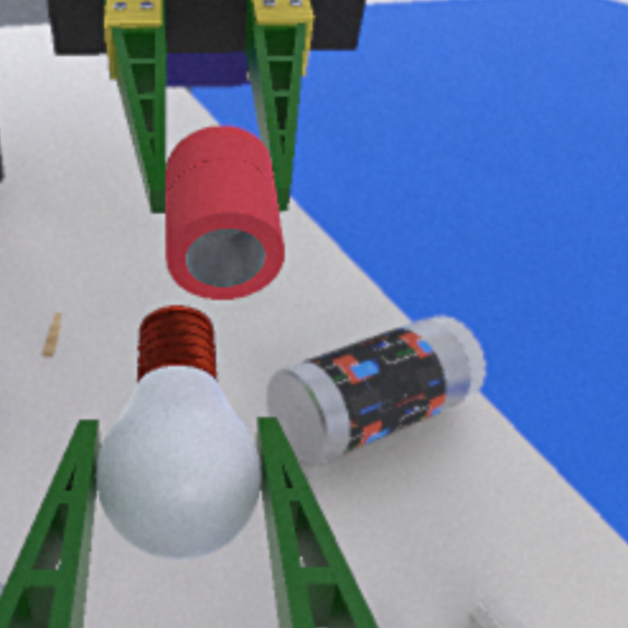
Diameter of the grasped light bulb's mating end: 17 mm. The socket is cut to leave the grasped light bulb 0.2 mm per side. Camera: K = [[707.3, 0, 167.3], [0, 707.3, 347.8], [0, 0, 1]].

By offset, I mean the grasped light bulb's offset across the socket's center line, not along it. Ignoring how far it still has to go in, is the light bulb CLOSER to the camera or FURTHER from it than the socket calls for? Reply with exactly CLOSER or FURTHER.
FURTHER
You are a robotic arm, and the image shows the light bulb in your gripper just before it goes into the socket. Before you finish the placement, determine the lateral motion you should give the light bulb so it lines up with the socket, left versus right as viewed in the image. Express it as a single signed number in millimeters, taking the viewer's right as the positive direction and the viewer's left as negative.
+11.4 mm
